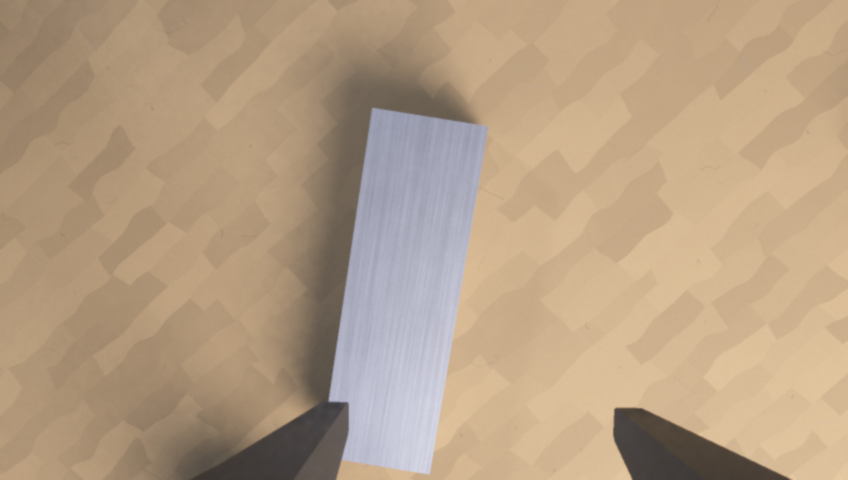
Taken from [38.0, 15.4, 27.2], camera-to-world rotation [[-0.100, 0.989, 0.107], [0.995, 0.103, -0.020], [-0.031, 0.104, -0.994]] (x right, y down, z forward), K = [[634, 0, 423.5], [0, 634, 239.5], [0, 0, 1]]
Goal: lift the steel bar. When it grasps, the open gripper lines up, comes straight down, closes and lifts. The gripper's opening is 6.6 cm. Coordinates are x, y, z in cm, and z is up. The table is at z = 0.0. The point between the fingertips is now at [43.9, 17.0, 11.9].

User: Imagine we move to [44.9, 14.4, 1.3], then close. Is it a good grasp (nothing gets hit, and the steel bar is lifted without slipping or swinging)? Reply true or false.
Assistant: false

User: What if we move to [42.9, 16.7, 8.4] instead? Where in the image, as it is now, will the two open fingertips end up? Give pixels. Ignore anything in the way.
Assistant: [361, 337] and [579, 341]
